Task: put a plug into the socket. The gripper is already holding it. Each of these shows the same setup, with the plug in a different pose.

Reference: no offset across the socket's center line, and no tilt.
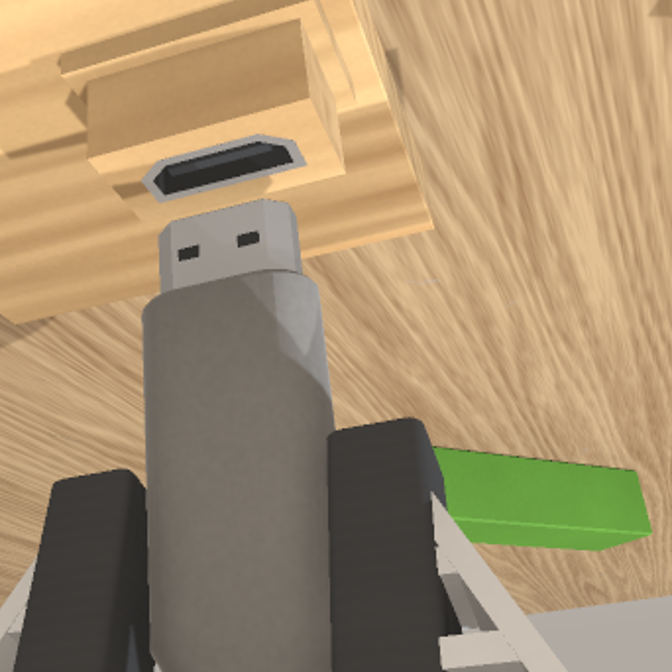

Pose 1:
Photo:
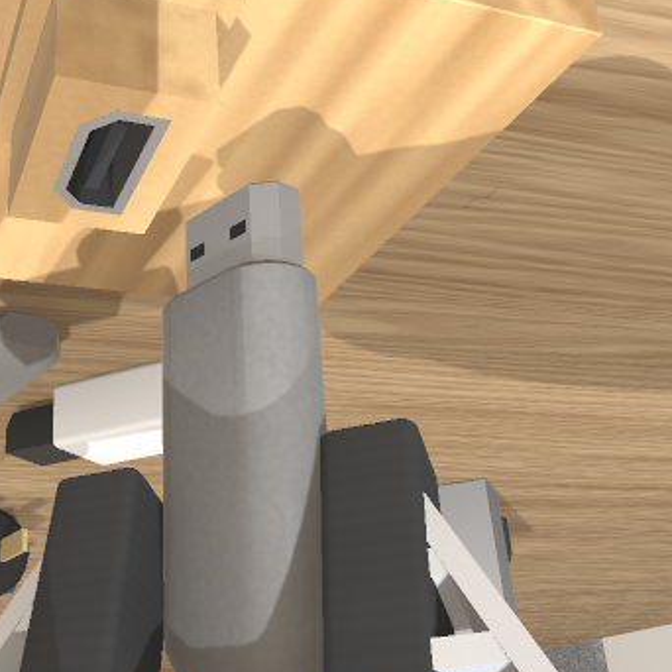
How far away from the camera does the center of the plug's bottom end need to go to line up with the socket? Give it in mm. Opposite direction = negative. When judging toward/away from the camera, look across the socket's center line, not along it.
-7.5
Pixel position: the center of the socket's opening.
[105, 165]
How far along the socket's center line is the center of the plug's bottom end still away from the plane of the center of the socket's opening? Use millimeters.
0.5 mm
